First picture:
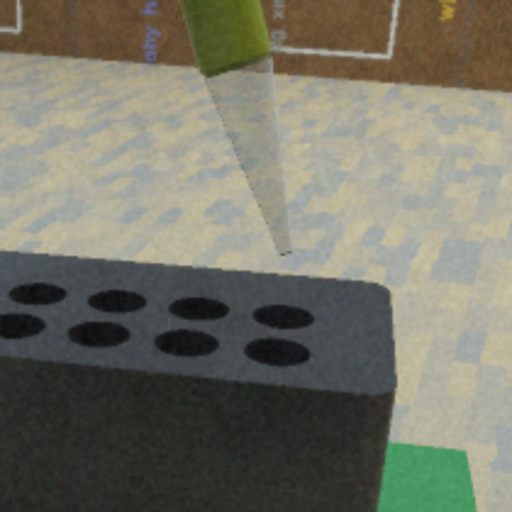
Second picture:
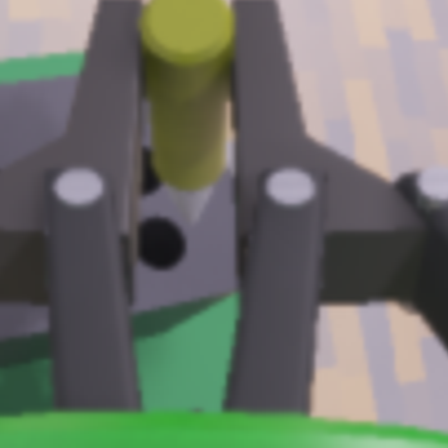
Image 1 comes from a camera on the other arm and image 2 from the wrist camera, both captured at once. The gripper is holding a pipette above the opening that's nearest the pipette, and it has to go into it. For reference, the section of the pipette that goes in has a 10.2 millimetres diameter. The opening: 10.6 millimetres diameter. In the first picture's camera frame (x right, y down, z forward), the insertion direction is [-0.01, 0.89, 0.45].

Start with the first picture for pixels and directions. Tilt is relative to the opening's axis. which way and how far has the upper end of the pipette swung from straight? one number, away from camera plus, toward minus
+8°
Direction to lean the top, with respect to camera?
Toward the camera.
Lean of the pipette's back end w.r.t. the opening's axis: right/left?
Left
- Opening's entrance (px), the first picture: (277, 351)
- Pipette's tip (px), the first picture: (286, 253)
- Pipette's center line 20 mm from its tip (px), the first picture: (251, 123)
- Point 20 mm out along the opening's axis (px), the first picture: (288, 231)
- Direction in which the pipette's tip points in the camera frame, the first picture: [0.30, 0.92, 0.25]
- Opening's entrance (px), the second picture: (159, 243)
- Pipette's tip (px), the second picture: (191, 218)
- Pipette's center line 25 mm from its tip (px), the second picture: (189, 167)
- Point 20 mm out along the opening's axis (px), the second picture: (198, 212)
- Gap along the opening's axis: 16.4 mm
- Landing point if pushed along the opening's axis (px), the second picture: (159, 243)
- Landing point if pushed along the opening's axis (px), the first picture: (277, 351)
